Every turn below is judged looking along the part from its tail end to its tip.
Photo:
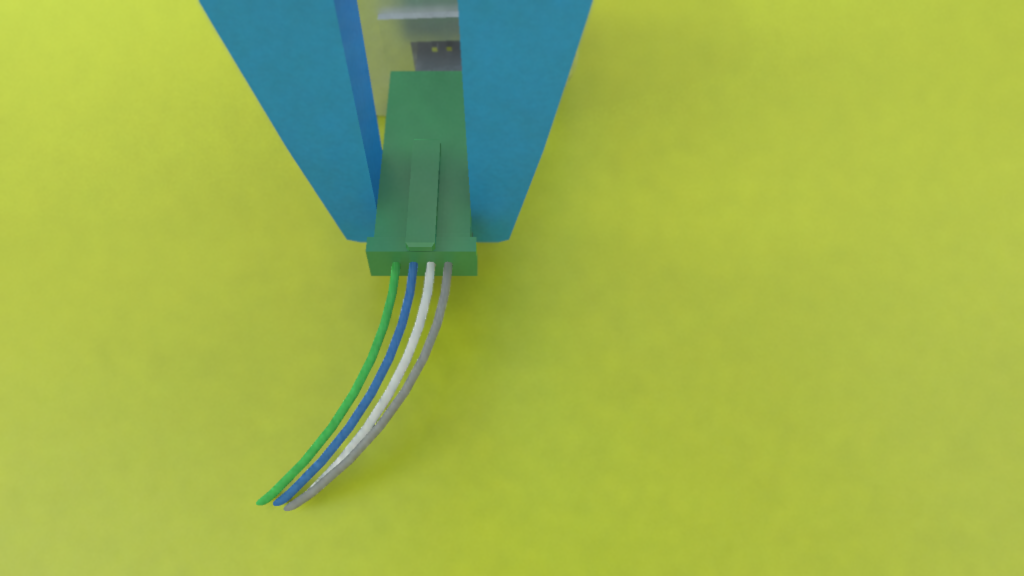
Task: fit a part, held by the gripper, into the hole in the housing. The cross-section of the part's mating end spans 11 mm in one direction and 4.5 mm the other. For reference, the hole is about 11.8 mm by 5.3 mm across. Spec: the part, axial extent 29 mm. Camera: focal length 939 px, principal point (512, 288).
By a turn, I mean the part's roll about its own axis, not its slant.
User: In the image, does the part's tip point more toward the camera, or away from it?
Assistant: Away
